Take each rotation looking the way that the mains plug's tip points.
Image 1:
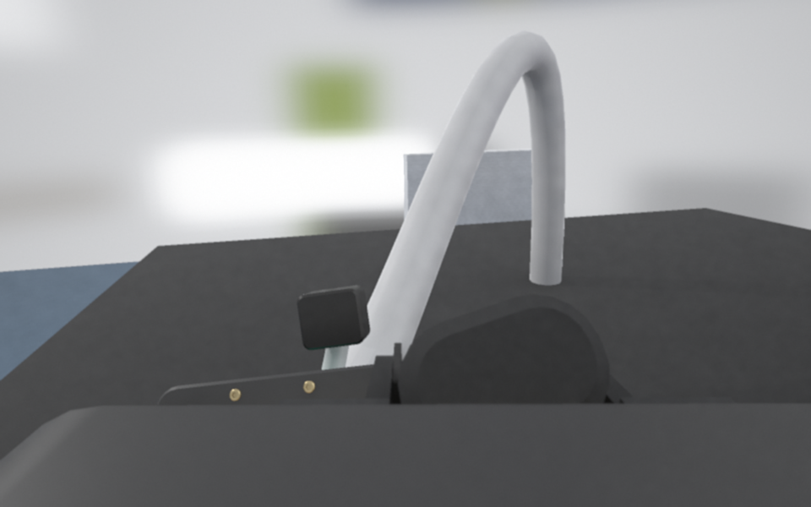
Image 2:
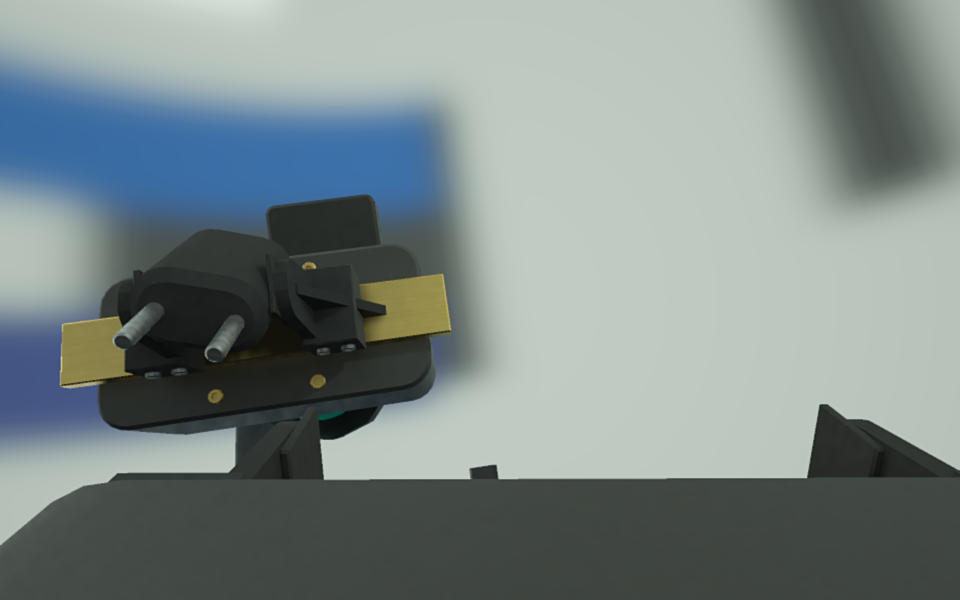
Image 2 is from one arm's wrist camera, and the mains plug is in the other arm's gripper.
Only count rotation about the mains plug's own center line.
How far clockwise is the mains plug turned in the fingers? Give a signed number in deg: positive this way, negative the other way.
-18.5
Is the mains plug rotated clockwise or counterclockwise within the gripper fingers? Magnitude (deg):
18.5° counterclockwise
